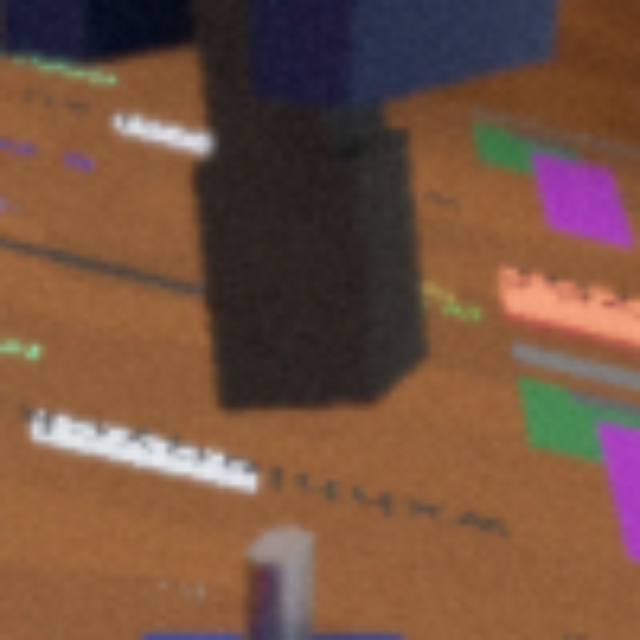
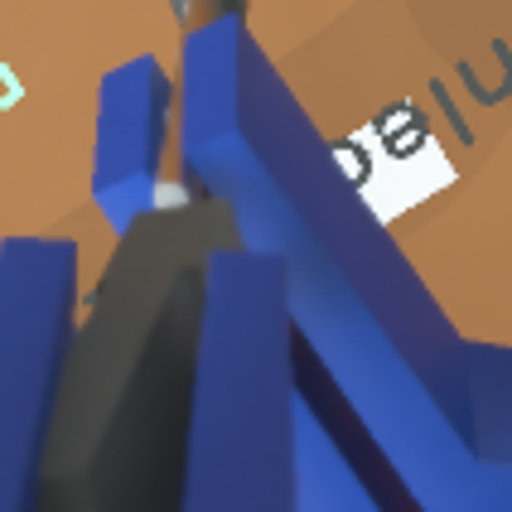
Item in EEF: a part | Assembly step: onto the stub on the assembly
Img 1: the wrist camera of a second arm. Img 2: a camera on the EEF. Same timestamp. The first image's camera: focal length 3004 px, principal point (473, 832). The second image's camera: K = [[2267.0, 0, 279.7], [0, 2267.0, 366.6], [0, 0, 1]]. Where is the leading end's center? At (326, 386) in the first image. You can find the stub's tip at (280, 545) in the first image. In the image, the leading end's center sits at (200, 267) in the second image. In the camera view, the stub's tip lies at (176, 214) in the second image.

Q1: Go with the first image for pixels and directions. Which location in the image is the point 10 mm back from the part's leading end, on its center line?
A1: (306, 185)

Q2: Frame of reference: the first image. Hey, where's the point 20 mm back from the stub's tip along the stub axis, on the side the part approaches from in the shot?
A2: (287, 158)

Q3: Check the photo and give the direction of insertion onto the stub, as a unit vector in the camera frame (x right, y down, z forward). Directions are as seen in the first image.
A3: [-0.04, 0.91, 0.40]

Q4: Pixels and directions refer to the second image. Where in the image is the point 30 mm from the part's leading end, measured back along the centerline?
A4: (110, 471)

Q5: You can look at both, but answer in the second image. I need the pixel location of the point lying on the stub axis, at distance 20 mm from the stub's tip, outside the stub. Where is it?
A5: (158, 337)

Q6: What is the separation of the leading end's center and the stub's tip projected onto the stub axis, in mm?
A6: 9 mm

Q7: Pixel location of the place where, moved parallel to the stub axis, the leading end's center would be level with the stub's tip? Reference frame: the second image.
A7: (206, 215)

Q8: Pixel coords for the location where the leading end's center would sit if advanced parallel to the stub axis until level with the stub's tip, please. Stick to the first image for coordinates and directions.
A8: (322, 554)

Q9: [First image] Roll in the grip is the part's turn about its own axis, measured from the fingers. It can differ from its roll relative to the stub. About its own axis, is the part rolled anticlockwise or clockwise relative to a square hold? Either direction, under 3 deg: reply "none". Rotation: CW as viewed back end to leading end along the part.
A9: Anticlockwise

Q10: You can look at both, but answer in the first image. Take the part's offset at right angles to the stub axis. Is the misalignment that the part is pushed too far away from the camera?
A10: No

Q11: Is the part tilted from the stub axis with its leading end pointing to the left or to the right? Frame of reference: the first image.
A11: Right

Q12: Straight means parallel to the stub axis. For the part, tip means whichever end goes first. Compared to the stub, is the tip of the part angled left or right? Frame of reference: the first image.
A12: Right.

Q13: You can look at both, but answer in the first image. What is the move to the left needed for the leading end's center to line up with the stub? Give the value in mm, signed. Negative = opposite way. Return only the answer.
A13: 2

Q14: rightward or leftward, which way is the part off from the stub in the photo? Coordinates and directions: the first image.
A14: rightward

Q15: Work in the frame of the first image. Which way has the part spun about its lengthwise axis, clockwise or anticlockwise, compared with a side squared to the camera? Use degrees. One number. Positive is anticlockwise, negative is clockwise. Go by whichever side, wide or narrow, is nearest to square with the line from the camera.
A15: -16

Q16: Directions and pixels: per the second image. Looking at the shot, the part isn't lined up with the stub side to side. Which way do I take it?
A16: Left

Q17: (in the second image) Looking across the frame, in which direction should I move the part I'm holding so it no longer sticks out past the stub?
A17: To the left.
